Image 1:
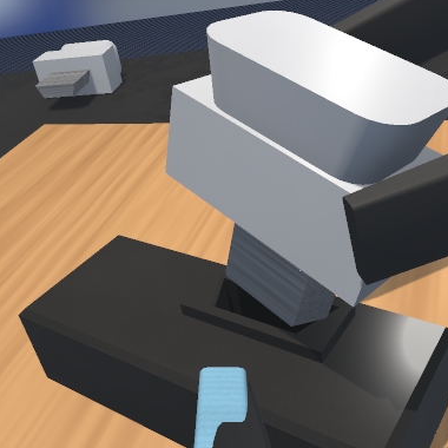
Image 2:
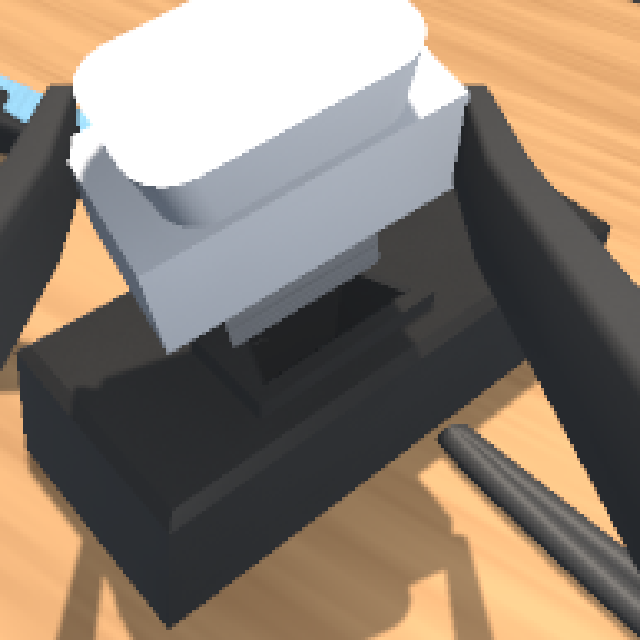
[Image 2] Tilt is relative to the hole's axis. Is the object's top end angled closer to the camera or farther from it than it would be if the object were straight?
It's angled closer to the camera.

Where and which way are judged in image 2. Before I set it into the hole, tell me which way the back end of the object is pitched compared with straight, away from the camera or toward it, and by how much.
Toward the camera by 15°

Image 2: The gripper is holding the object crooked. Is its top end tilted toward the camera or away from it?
toward

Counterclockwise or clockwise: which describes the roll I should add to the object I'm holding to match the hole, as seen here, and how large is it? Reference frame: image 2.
Counterclockwise, 11°.

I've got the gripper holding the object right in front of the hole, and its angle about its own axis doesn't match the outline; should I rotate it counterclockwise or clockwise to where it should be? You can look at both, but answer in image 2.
Rotate it 11° counterclockwise.

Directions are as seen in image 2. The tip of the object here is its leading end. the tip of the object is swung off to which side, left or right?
right

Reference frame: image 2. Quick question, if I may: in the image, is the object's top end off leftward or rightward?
It is off 8° leftward.

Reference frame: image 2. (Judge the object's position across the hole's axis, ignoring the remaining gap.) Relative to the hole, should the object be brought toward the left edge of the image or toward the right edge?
It should be brought toward the right edge.

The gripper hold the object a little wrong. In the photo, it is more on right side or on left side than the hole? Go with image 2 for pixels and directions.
Left side

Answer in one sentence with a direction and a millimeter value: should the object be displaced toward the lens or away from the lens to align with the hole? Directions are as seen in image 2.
It should be displaced 0.9 mm away from the lens.
